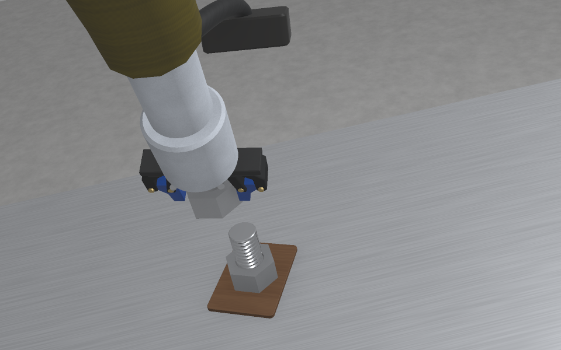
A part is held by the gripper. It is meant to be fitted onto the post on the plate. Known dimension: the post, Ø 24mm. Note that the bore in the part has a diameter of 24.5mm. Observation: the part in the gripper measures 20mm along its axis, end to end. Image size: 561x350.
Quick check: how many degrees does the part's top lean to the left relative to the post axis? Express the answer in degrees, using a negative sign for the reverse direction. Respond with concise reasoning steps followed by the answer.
Leading end at [216, 202]
10 mm back along its center line: [213, 192]
If it were straight, that would be at [213, 192]
The difference has a component of 0.5 px to the left
At about 1.28 px/mm, that's 0.5 / 1.28 = 0.4 mm
Its top leans asin(0.4 / 10) = 2° that way, so its leading end points to the right
Final answer: +2
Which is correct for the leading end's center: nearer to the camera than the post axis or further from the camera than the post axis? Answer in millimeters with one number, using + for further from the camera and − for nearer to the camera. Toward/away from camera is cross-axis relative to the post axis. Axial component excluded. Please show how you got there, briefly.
Leading end at [216, 202], post at [242, 231]
Gap along the axis ≈ 31.3 mm
Pushed straight on, it lands at [224, 231]
Its miss has a component of 4.3 px further from the camera
Scale that way ≈ 0.79 px/mm
Offset = 4.3 / 0.79 = 5.4 mm
Final answer: +5.4
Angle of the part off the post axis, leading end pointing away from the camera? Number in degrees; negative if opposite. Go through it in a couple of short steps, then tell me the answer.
If it were straight, the part would be seen about 53° from end-on
It's seen about 54° from end-on
Its top leans 54 - 53 = 1° further from the camera, so its leading end points nearer to the camera
Final answer: -1
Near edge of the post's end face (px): [244, 239]
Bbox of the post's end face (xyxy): [229, 222, 254, 240]
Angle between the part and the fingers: 24°
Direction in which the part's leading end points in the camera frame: [0.20, 0.79, 0.58]
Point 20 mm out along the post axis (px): [237, 212]
